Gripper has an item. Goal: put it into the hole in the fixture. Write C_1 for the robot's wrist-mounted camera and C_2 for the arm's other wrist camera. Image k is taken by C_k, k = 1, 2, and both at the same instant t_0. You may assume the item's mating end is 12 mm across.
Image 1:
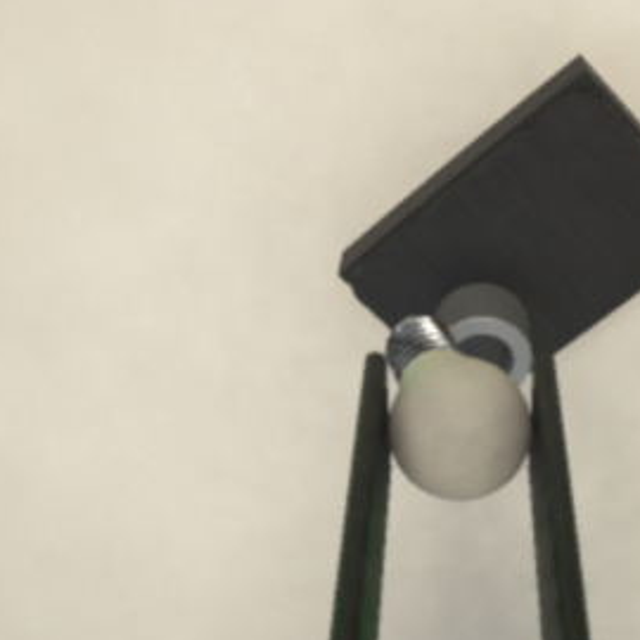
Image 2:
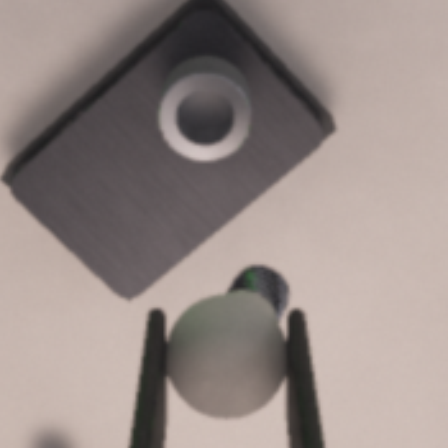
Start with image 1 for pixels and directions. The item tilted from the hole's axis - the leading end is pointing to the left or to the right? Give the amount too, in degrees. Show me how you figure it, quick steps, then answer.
Leading end at (417,344)
30 mm back along its center line: (468,446)
If it were straight, that would be at (411,451)
The difference has a component of 56.7 px to the right
At about 6.81 px/mm, that's 56.7 / 6.81 = 8.3 mm
Its back end leans asin(8.3 / 30) = 16° that way, so its leading end points to the left
=> left, 16 deg
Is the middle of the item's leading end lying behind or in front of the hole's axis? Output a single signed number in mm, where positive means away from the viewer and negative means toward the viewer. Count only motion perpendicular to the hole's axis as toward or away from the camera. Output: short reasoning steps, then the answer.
Image 1: leading end at (417,344), hole at (482,361)
Image 2: leading end at (262,290), hole at (204,118)
Let g be the gap along the axis, d the offset away from image 1's camera, and s the offset to the right in image 1
s ≈ -12.0 mm
In image 1 it looks -3.2 mm out along the axis: 0.54 g + 0.84 d + 0.04 s = -3.2
In image 2 it looks 33.5 mm out along the axis: 0.32 g - 0.95 d + 0.05 s = 33.5
Solving: g = 33.3 mm, d = -24.7 mm
=> -24.7
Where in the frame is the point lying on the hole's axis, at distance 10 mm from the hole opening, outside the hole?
(483,387)
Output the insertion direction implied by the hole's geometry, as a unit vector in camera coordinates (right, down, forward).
[0.00, -0.59, 0.81]
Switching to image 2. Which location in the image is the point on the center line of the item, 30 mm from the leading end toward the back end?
(219,369)
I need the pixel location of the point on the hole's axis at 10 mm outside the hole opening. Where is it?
(203,133)
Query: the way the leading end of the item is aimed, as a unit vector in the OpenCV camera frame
[0.31, -0.32, 0.89]
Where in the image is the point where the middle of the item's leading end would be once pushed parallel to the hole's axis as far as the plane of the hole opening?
(257,220)
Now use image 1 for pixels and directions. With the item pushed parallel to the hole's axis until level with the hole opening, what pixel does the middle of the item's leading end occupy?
(423,254)
